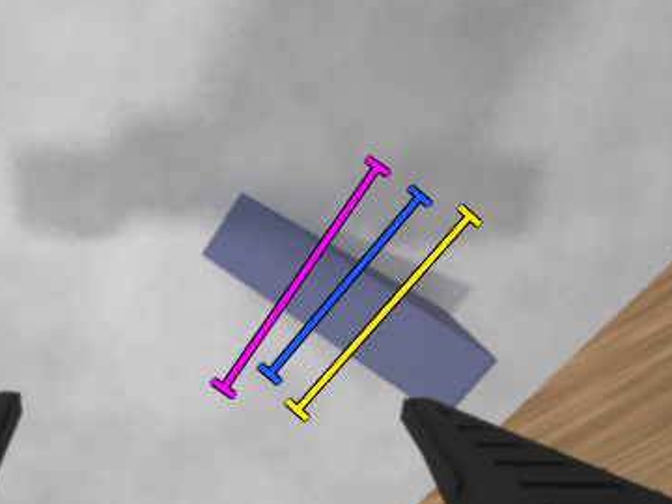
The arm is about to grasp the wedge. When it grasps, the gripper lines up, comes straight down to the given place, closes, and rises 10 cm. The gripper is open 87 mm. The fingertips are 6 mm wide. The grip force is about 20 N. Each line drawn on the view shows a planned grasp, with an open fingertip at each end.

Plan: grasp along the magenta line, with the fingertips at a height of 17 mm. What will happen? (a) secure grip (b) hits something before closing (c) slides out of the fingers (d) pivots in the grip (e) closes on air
e
